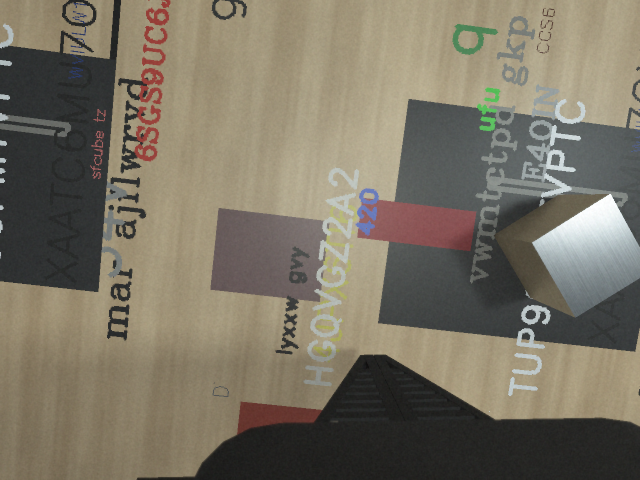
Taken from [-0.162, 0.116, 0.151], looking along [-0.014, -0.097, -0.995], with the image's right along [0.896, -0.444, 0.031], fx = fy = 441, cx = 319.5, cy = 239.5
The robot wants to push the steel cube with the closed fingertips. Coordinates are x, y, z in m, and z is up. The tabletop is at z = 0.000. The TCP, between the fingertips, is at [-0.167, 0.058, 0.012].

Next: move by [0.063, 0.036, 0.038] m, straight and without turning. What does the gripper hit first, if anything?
Nothing
